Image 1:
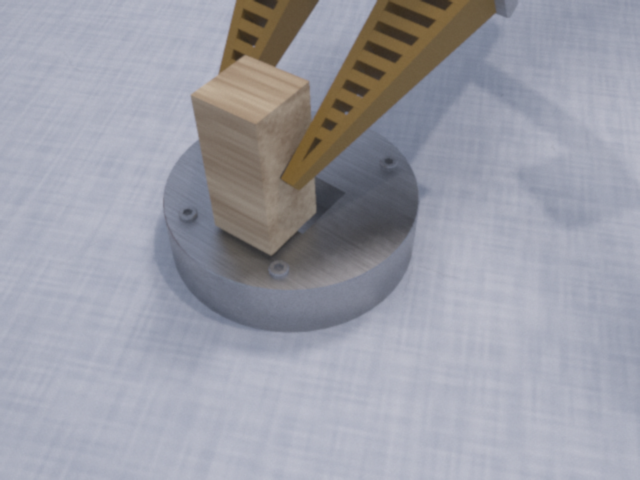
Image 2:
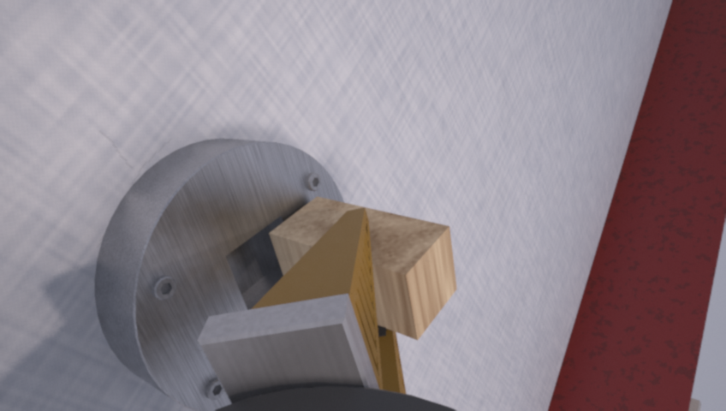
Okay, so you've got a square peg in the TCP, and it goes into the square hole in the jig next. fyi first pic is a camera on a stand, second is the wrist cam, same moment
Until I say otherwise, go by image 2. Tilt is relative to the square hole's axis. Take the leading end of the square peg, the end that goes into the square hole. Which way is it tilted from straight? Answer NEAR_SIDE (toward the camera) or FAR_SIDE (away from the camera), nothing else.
NEAR_SIDE
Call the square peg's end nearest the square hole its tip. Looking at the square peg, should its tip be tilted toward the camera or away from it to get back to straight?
away
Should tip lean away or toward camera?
away
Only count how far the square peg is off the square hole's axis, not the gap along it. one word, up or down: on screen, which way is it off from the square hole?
up
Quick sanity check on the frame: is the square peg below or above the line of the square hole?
Above
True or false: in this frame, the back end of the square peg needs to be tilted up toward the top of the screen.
True
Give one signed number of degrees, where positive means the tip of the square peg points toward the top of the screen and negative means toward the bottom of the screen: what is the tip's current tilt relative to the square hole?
2.2
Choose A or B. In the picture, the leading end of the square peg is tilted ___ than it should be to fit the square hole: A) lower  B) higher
B
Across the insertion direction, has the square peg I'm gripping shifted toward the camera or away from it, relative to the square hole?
It has shifted away from the camera.
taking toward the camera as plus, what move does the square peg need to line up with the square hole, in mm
+11.4 mm
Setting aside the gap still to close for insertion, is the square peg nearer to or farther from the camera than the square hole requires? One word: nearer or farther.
farther
